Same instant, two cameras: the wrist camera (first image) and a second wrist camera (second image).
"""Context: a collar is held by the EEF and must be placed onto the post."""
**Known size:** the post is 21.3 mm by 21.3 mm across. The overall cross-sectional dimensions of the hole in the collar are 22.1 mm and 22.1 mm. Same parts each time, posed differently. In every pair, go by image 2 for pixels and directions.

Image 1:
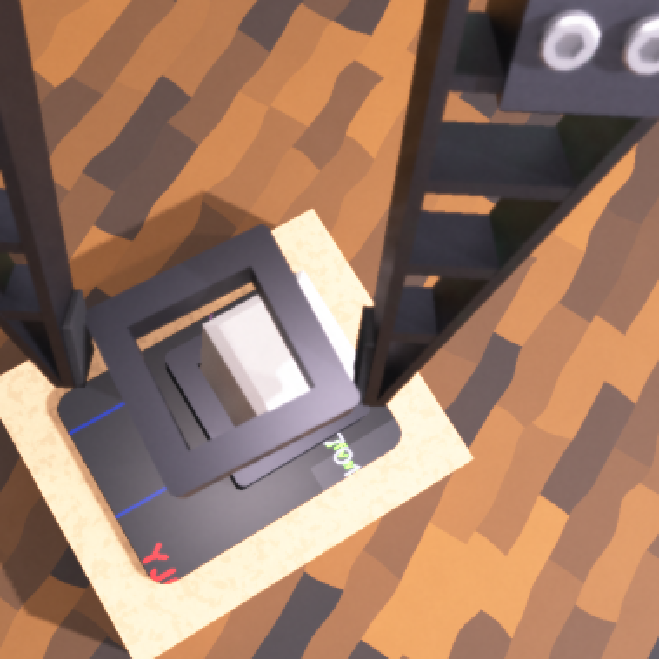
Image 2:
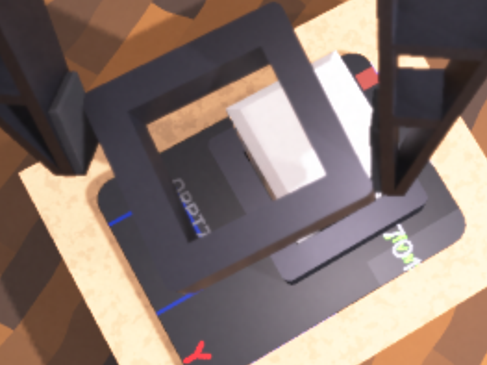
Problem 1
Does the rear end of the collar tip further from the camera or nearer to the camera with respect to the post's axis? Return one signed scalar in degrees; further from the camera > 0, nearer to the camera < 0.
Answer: -0.7
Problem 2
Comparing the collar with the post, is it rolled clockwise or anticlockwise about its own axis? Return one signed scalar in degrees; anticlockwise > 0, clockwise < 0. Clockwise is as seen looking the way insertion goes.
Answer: -3.7
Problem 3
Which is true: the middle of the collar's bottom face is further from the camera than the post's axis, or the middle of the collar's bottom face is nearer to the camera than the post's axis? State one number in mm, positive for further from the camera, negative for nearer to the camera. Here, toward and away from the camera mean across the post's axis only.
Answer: -2.1
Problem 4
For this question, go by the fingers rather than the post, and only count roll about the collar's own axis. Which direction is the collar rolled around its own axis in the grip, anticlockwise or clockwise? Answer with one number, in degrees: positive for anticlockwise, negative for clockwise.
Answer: 30.8
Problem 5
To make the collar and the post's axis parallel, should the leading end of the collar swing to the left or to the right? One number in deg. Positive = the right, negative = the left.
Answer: -5.8
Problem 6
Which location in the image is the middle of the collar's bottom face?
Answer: [238, 154]
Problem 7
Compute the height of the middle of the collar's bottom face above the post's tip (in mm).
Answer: 5.3 mm

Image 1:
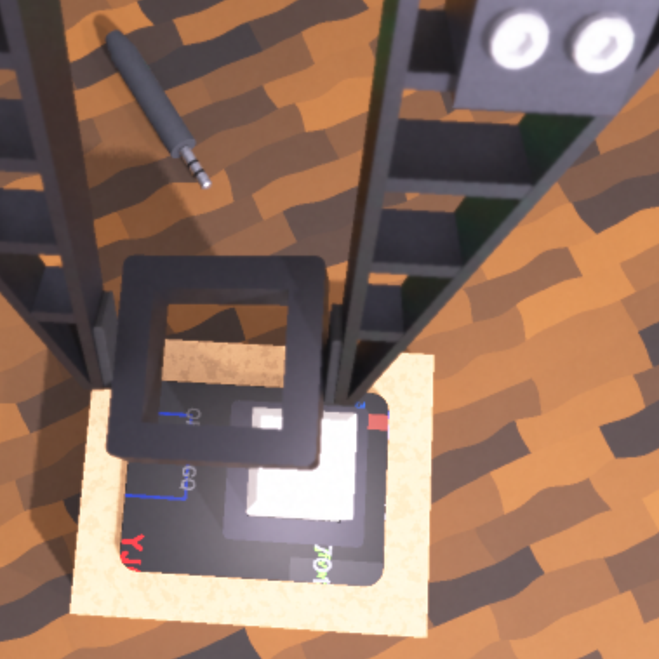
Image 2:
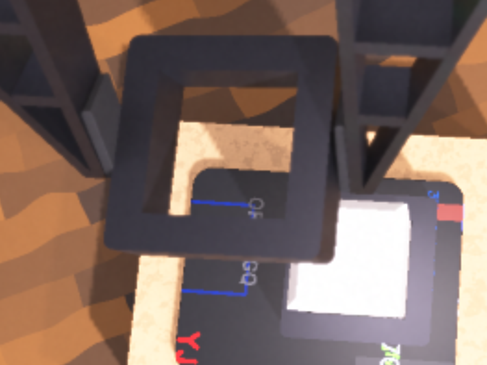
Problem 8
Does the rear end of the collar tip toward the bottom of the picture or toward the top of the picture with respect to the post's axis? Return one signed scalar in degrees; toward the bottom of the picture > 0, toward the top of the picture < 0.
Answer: -1.3
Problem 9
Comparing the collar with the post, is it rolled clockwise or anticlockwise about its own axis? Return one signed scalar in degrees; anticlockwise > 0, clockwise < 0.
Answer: 0.0
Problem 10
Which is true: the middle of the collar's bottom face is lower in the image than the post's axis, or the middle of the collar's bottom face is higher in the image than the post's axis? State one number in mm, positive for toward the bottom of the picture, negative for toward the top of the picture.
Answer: -13.3
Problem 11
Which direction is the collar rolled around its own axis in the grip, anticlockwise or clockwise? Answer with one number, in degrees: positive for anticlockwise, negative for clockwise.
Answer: -0.1
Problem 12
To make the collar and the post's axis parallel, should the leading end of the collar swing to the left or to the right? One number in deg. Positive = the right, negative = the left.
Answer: -8.6
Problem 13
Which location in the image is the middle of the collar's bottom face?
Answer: [242, 155]
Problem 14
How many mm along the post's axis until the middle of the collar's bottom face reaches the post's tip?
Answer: Can't tell exactly from this far: probably 21 to 38 mm. A closer look would settle it.

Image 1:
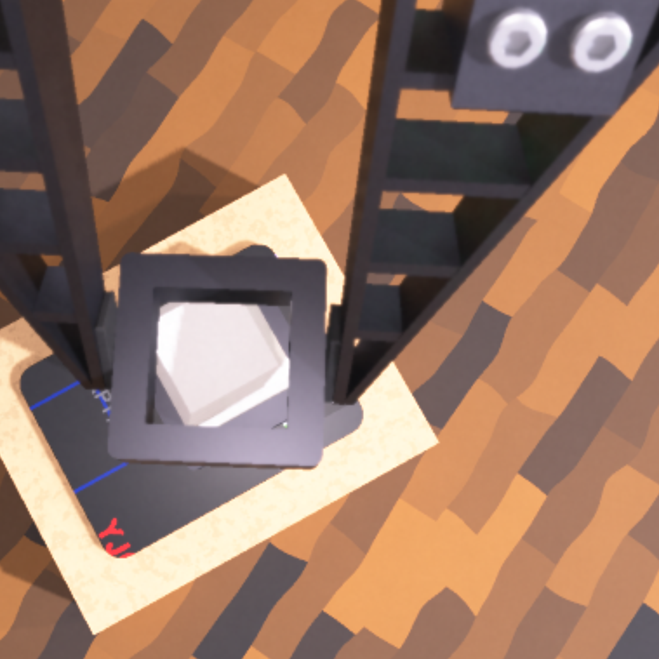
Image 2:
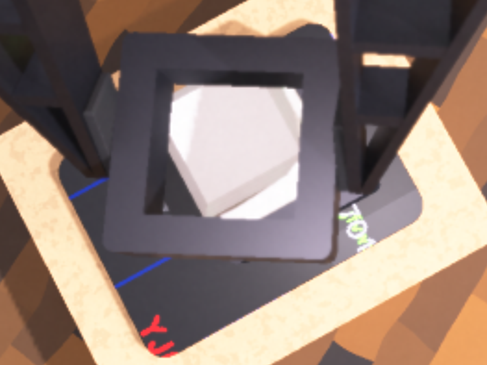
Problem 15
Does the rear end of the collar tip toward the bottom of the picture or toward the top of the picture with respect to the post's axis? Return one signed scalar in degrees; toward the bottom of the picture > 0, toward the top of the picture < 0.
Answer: -5.3
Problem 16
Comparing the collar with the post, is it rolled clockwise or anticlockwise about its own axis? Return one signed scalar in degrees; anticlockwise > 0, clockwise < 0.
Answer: -31.0
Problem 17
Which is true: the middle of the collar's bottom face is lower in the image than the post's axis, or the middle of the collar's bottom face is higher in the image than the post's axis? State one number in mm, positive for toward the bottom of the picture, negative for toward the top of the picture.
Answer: 4.2
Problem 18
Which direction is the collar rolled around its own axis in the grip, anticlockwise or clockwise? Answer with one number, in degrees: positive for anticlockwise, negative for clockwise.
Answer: 1.4
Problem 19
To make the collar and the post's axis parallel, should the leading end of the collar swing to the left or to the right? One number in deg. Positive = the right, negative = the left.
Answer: 0.3
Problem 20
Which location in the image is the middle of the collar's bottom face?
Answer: [237, 154]
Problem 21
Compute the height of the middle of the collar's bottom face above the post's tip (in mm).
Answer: 3.5 mm

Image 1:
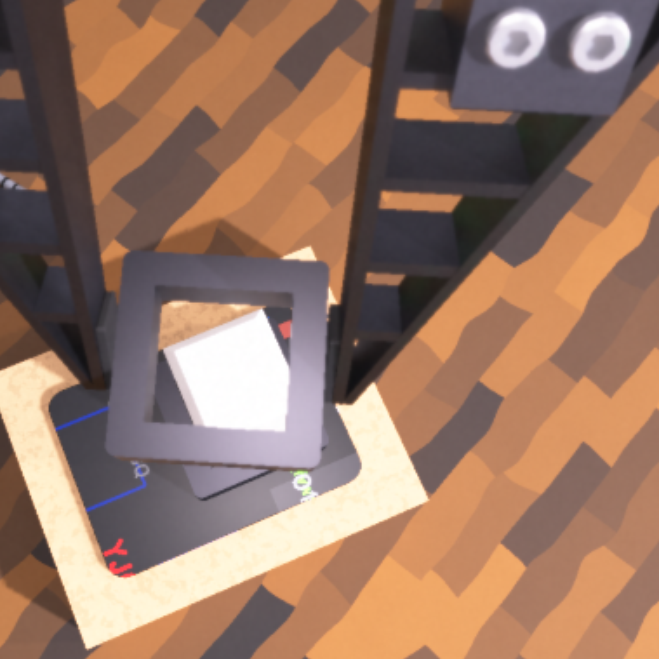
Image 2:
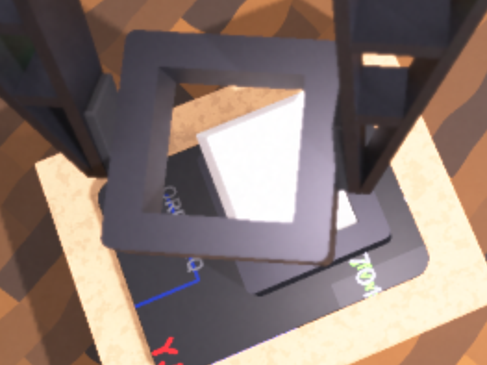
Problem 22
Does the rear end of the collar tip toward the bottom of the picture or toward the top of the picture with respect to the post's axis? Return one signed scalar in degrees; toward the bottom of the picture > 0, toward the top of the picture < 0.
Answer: 2.3
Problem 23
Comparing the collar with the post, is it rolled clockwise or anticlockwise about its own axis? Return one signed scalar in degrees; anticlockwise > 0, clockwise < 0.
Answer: -26.6
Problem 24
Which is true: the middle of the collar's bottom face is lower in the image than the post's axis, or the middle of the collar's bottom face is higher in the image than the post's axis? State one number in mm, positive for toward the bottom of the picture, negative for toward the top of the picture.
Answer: 3.6
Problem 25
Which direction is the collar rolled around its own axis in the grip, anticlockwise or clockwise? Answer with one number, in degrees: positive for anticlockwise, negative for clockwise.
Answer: 0.0
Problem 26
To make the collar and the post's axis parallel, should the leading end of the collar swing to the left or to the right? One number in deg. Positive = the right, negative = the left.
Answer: -0.7
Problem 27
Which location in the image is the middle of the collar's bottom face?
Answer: [237, 154]
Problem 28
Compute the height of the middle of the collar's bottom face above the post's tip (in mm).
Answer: 20.5 mm
